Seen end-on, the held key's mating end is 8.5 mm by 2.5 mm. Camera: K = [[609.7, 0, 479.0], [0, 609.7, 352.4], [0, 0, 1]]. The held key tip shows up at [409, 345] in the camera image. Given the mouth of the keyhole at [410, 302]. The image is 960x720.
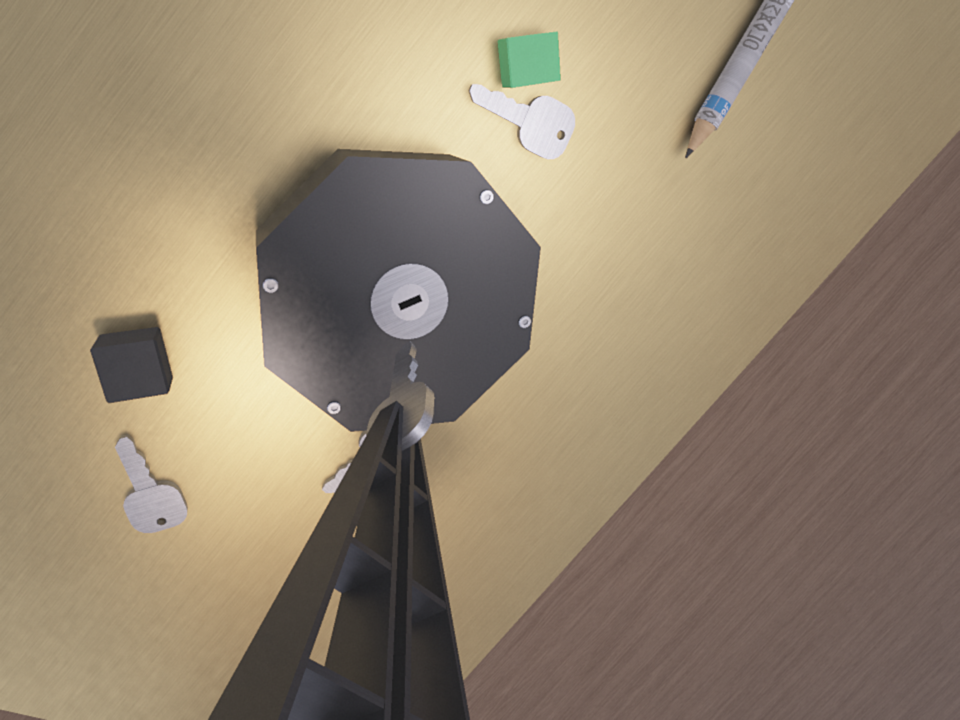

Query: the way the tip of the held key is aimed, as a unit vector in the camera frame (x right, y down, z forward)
[-0.02, -0.60, 0.80]
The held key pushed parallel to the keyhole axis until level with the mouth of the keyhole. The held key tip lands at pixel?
[389, 312]
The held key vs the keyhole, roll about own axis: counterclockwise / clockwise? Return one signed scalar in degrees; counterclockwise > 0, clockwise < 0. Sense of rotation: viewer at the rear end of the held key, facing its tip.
20
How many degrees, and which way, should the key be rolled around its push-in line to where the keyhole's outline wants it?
20° clockwise.
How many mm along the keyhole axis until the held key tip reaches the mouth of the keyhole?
32.9 mm
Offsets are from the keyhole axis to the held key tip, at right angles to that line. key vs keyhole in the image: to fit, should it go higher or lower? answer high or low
high
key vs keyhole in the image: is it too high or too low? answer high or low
low
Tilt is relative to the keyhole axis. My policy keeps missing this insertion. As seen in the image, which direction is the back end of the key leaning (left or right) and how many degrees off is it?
Left, 17 degrees
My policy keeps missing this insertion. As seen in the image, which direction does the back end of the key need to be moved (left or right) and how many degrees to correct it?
Right, 17 degrees
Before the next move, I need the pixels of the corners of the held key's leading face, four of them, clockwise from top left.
[403, 344], [409, 340], [414, 345], [408, 349]
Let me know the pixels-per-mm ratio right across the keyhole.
2.6
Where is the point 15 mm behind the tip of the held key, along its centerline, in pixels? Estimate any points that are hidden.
[405, 373]
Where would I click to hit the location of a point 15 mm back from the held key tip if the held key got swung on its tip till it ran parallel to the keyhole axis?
[419, 363]
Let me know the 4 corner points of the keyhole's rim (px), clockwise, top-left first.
[397, 303], [419, 294], [422, 301], [400, 310]
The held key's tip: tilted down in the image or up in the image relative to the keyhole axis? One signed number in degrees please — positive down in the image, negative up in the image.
-13
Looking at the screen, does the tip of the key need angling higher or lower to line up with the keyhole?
Lower
